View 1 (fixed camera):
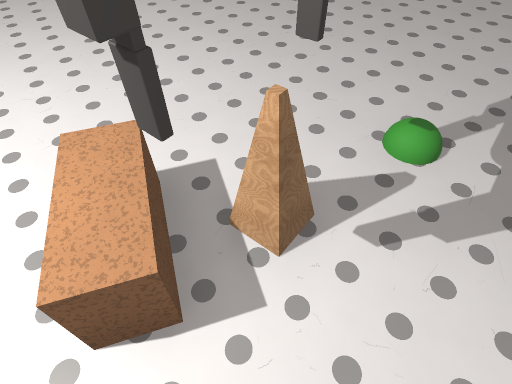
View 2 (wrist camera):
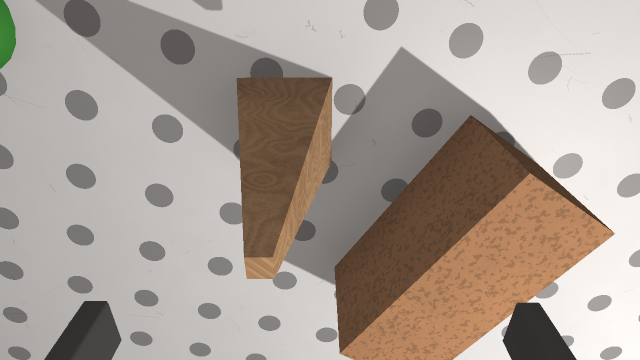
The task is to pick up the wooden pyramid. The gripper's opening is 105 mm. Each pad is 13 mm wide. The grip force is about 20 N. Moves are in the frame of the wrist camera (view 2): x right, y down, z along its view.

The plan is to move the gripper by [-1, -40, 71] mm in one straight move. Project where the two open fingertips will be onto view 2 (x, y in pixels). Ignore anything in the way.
[198, 174] and [430, 176]

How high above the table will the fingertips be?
45 mm

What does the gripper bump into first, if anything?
Nothing

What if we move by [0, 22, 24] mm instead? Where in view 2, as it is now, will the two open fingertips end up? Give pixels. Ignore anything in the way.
[155, 359] and [472, 359]

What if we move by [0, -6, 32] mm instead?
[164, 270] and [463, 271]

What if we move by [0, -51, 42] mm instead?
[175, 142] and [454, 145]

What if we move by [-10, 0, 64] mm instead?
[171, 266] and [413, 267]

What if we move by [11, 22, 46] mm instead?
[208, 333] and [478, 333]

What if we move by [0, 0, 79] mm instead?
[204, 259] and [425, 261]

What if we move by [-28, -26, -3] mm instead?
[1, 225] and [406, 228]
